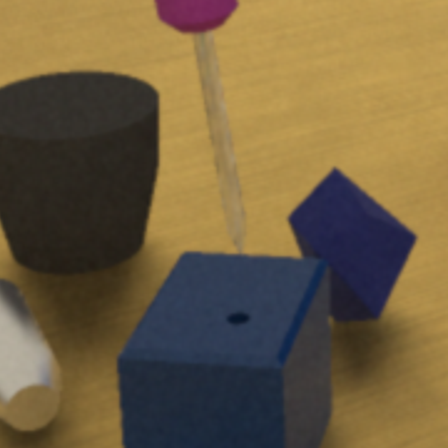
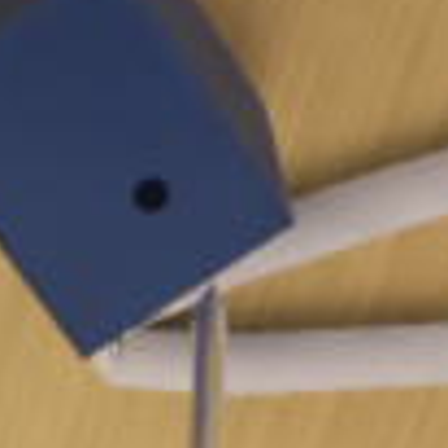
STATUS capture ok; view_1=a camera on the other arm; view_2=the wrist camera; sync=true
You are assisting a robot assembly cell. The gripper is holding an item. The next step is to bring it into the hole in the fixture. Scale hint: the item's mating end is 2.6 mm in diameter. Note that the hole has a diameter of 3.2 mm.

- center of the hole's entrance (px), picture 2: [151, 195]
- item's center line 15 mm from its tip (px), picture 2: [207, 381]
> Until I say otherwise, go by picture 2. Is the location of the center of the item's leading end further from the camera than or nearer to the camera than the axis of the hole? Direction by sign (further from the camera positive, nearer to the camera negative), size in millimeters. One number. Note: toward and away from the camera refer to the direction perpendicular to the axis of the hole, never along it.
3.4
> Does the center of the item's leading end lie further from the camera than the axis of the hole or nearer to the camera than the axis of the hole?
further
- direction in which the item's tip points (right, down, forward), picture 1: [0.09, 0.94, 0.32]
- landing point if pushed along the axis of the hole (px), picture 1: [245, 336]
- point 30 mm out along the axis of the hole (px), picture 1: [229, 115]
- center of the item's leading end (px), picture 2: [211, 284]
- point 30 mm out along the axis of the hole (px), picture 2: [176, 356]
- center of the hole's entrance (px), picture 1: [238, 318]
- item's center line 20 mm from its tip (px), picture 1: [217, 114]
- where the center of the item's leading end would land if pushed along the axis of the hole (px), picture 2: [200, 221]
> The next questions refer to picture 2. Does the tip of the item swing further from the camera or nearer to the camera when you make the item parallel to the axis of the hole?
further
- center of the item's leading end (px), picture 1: [241, 254]
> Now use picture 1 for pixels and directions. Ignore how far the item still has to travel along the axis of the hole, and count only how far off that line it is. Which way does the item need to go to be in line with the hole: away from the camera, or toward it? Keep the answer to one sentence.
It needs to go away from the camera.
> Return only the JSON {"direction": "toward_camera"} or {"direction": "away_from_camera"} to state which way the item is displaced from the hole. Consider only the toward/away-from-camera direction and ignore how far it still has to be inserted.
{"direction": "toward_camera"}
